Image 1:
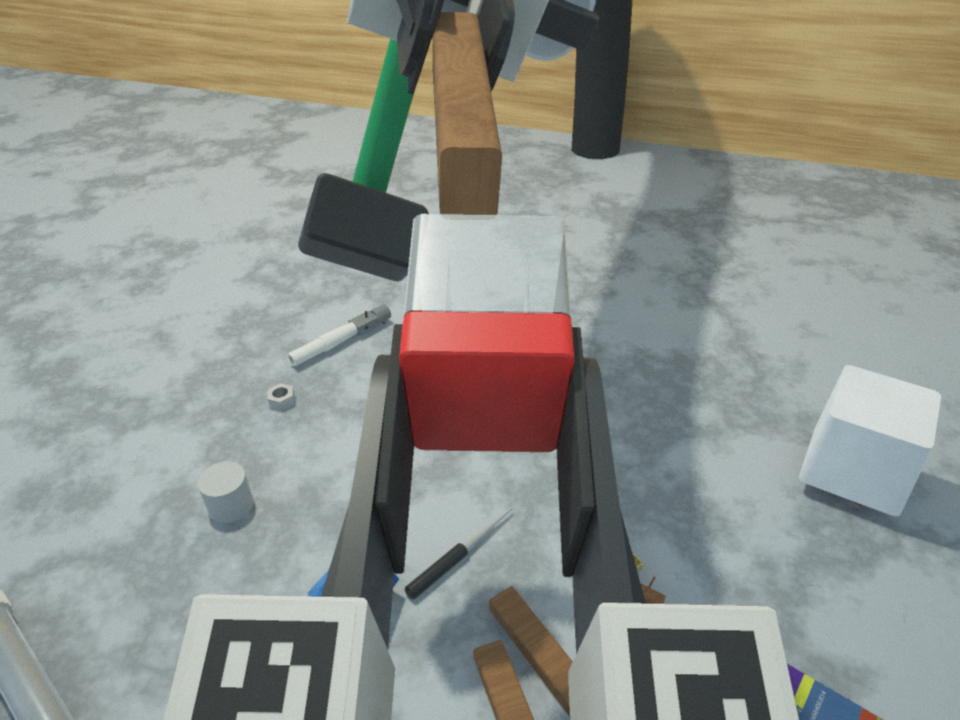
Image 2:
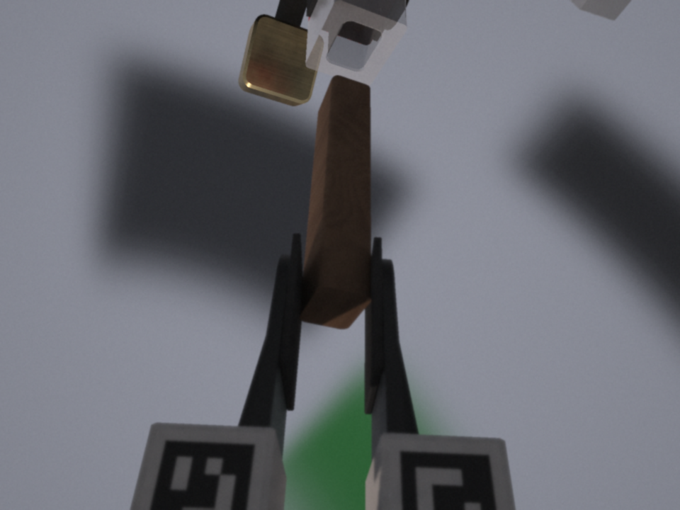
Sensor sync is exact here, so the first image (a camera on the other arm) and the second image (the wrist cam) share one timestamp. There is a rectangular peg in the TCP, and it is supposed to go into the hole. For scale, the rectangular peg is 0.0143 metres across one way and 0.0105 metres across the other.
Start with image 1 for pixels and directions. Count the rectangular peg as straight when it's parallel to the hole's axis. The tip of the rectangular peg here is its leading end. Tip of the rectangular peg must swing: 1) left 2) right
1
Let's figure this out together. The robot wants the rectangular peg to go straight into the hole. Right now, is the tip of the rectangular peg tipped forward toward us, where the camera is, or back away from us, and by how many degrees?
Forward toward us, 10 degrees.
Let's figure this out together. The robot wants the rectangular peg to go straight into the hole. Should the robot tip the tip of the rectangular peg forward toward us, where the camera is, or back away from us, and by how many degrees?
Back away from us, 10 degrees.
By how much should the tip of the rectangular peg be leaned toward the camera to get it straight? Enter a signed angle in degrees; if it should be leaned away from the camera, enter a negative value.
-10°
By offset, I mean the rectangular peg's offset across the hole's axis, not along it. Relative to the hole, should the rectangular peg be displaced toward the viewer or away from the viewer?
Toward the viewer
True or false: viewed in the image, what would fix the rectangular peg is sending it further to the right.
True
